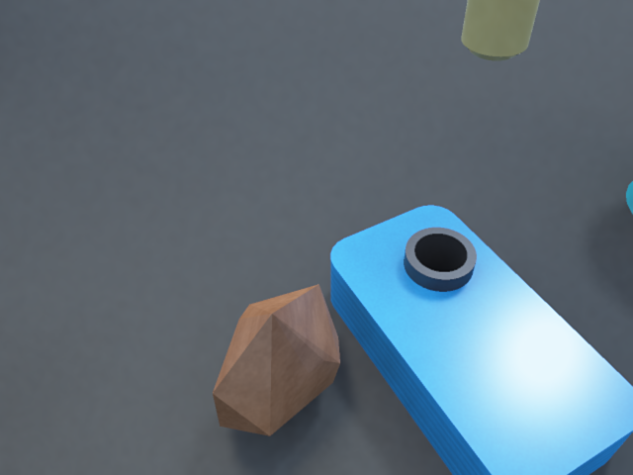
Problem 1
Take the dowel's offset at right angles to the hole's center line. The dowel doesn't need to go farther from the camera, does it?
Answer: No, it doesn't.
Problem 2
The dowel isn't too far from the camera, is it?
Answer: Yes, it is.
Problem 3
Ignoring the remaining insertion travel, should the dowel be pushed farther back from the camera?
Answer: No.
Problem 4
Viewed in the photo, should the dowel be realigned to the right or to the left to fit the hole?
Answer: Left
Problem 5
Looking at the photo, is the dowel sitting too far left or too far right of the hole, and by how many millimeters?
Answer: Too far right, 2.0 mm
